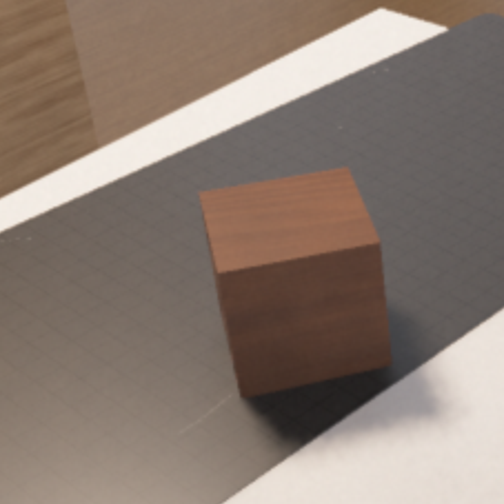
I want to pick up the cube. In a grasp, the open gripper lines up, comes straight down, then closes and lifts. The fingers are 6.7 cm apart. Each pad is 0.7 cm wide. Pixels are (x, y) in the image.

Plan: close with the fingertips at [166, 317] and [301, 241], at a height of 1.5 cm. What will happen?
A finger catches its edge, and pushes it aside.
